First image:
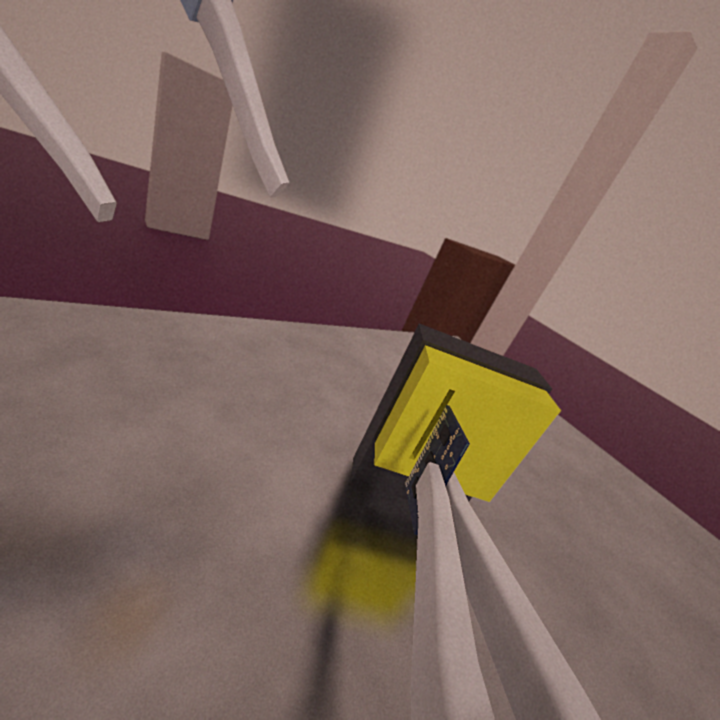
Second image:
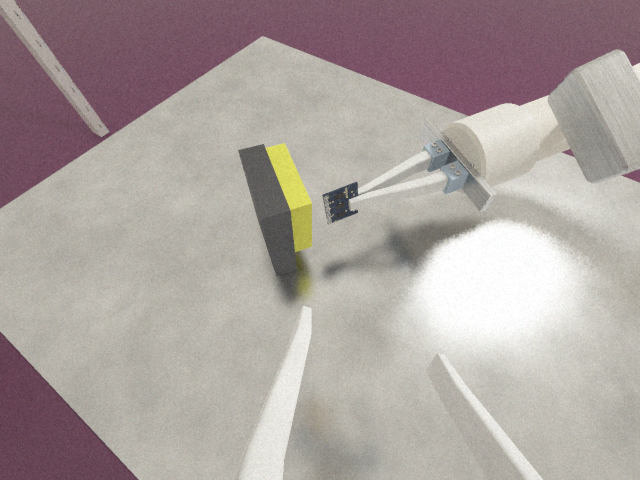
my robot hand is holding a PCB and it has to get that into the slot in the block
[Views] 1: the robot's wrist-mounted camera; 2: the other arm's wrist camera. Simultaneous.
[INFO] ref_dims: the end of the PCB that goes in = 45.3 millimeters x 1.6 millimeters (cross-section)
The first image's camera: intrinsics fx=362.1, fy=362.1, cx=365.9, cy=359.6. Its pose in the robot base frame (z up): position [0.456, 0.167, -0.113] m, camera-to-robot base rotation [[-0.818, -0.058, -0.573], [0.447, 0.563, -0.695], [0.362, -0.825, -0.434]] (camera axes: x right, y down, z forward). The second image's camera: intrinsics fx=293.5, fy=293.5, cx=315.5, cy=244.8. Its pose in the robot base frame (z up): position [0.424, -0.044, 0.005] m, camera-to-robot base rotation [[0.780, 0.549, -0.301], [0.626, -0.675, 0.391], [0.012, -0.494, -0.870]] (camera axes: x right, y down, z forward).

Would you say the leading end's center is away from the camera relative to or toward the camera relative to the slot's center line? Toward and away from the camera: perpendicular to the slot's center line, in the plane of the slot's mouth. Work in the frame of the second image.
Toward

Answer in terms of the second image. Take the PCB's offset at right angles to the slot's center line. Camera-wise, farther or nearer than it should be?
Nearer

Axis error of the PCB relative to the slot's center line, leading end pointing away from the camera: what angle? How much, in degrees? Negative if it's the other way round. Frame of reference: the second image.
7

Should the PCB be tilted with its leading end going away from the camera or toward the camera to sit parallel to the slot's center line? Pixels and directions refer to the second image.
Toward

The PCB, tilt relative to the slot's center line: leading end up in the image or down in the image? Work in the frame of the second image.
Down
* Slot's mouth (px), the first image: x=431, y=426
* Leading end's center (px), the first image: x=426, y=446
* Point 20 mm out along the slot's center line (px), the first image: x=436, y=453
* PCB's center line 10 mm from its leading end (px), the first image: x=430, y=458
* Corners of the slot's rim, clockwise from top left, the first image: x=449, y=388, x=455, y=391, x=414, y=460, x=408, y=458
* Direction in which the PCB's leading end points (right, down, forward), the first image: [-0.02, -0.33, 0.95]
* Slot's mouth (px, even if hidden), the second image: x=305, y=212
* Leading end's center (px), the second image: x=325, y=210
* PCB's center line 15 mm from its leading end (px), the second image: x=340, y=204
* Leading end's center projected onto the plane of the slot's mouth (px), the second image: x=307, y=216
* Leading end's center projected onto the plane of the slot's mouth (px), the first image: x=422, y=423

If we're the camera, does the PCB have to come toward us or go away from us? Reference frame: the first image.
away from us
